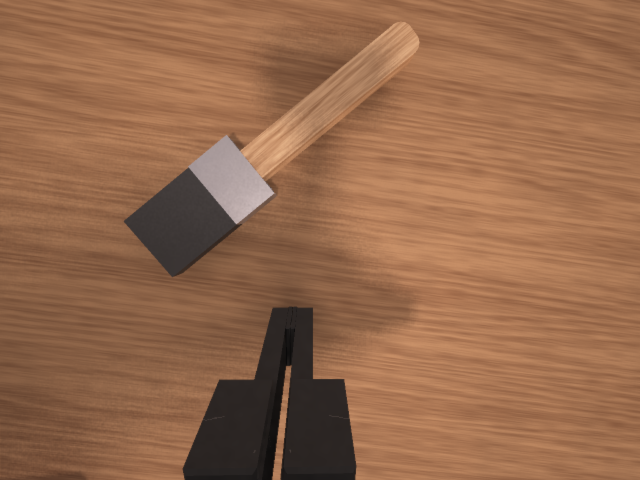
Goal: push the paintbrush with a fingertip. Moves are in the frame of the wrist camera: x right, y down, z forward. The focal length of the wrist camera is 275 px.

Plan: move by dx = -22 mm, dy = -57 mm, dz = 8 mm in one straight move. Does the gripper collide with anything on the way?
Yes.

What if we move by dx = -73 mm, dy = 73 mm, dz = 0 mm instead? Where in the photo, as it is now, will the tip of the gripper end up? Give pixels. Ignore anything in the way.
[163, 452]

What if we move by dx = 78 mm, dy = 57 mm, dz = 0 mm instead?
[430, 423]
